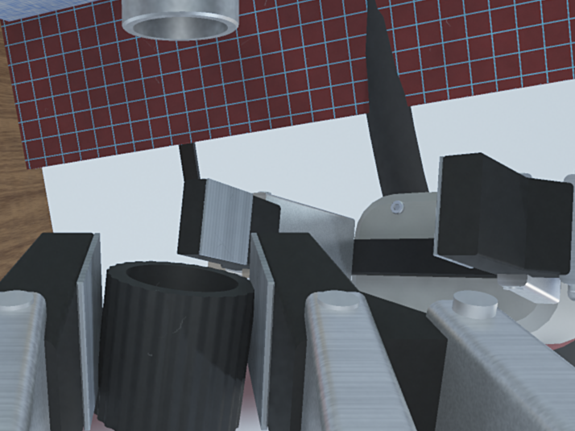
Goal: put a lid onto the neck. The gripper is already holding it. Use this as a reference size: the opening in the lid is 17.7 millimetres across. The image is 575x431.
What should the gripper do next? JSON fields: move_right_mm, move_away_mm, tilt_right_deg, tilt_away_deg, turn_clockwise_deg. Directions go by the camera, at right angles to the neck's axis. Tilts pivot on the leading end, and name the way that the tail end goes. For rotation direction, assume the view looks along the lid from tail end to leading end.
{"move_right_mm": -0.2, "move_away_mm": -7.9, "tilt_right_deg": 7, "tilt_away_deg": -5, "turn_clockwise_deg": 0}
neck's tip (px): x=180, y=28
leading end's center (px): x=182, y=277
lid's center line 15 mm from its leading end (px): x=171, y=368
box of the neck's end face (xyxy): [122, 14, 238, 41]
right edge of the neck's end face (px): x=238, y=28
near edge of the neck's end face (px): x=180, y=14
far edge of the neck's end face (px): x=180, y=41
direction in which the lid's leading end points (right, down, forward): [0.11, -0.98, -0.18]
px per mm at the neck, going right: 7.2
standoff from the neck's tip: 3.59 cm
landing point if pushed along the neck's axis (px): x=181, y=40
